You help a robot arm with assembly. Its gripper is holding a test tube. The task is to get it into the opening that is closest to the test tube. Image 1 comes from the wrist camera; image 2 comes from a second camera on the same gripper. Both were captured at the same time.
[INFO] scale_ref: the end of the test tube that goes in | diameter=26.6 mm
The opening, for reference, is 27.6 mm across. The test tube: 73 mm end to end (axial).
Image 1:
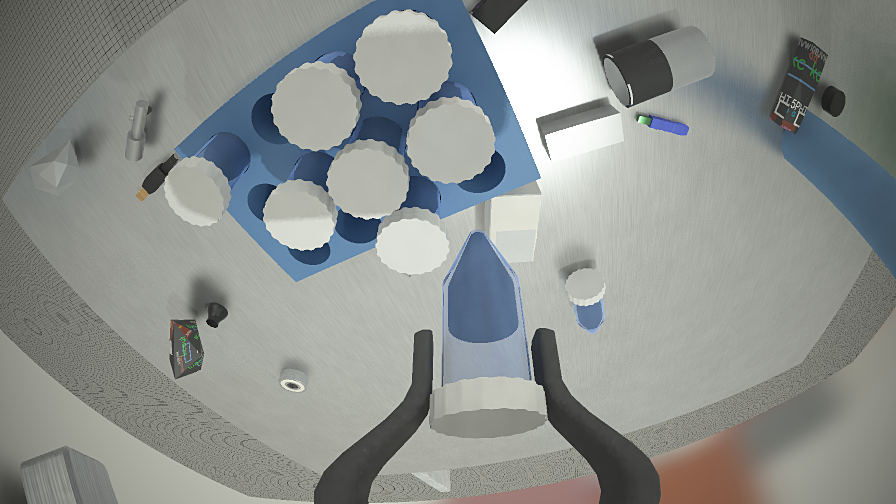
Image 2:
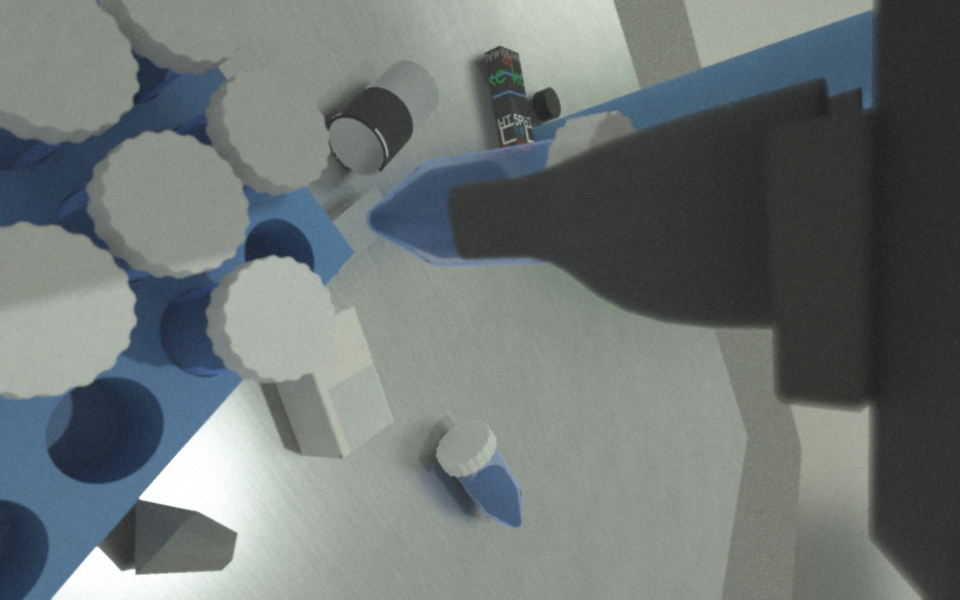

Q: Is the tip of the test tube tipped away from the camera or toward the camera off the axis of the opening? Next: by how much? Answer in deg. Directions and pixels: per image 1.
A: toward, 7°

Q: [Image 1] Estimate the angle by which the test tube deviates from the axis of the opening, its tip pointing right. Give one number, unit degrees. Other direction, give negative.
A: +4

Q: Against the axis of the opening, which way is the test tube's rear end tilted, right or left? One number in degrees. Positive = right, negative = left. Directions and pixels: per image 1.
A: -4

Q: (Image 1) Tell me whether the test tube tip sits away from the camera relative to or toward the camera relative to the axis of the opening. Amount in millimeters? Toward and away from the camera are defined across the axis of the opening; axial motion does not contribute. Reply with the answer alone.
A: toward, 4 mm

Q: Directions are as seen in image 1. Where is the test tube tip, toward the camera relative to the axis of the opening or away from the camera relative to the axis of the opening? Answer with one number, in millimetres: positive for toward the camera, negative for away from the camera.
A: +4
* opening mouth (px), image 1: (479, 170)
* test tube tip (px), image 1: (477, 235)
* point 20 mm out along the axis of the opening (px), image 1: (483, 191)
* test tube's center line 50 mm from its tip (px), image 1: (485, 354)
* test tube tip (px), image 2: (375, 220)
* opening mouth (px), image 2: (281, 257)
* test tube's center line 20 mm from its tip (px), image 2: (428, 215)
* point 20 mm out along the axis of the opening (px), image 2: (317, 247)
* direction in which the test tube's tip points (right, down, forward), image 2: [-0.80, -0.02, 0.60]
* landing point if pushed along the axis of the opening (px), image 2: (262, 254)
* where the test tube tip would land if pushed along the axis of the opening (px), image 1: (466, 165)
